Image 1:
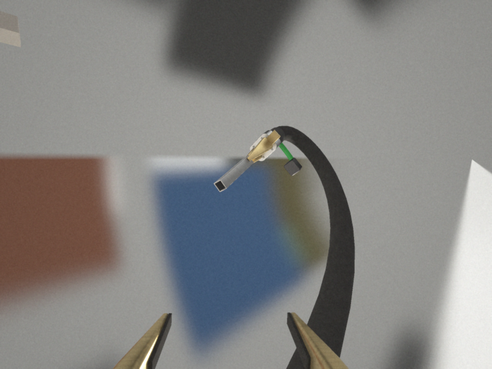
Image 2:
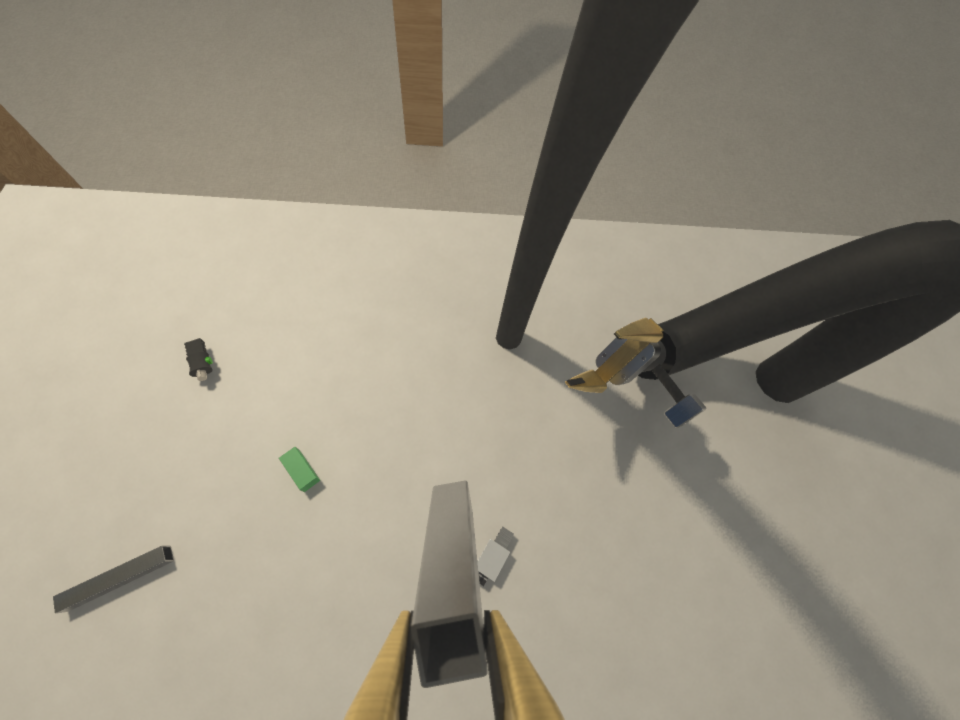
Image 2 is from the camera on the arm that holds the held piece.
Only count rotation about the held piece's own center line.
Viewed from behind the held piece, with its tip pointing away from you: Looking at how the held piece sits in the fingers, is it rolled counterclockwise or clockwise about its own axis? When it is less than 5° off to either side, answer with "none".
counterclockwise

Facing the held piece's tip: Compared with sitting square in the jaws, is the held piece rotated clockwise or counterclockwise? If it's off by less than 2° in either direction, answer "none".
clockwise

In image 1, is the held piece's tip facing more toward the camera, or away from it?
toward

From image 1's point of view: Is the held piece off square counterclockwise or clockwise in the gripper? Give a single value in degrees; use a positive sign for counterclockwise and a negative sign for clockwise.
-12
